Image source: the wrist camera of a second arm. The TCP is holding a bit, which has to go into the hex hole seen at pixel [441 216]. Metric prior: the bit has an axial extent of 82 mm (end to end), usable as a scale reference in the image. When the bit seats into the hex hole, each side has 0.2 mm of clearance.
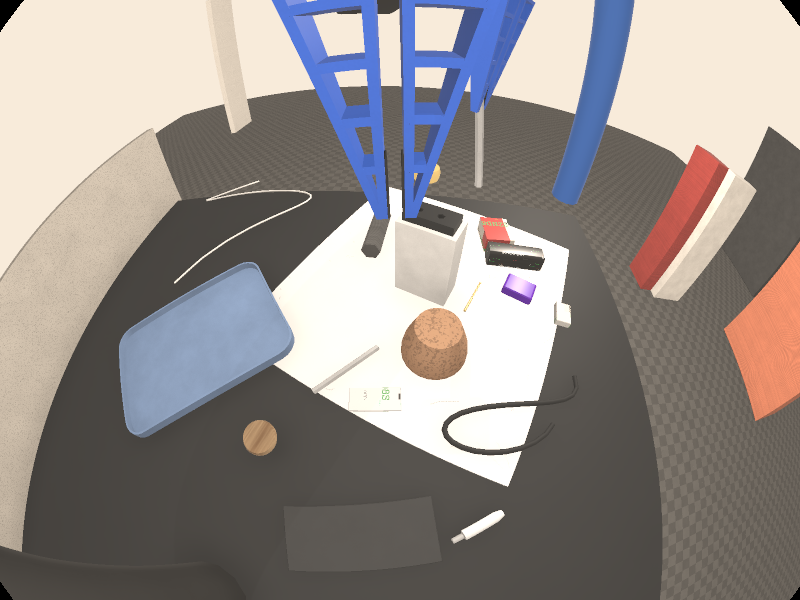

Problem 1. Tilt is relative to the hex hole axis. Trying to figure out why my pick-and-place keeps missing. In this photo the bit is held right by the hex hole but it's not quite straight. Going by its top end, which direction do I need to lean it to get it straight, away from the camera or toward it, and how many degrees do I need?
Away from the camera, 4.8°

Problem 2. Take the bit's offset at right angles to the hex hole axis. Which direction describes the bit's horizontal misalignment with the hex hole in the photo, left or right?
Right

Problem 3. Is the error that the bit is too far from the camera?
No

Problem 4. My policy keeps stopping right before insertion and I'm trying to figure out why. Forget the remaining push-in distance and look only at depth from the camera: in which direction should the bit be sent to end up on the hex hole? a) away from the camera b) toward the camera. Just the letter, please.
a

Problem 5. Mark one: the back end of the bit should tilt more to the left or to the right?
right
